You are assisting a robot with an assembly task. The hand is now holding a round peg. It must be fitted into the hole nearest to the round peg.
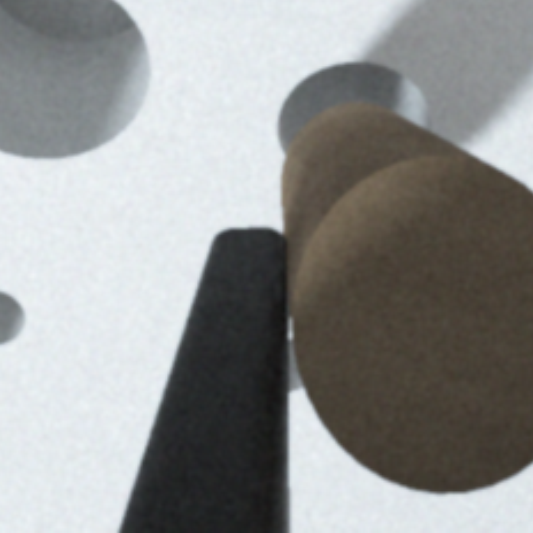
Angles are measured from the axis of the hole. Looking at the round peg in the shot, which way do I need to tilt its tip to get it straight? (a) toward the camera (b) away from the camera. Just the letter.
a

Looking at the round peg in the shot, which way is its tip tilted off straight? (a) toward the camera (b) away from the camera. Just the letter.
b

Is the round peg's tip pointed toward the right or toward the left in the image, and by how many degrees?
Toward the left, 4°
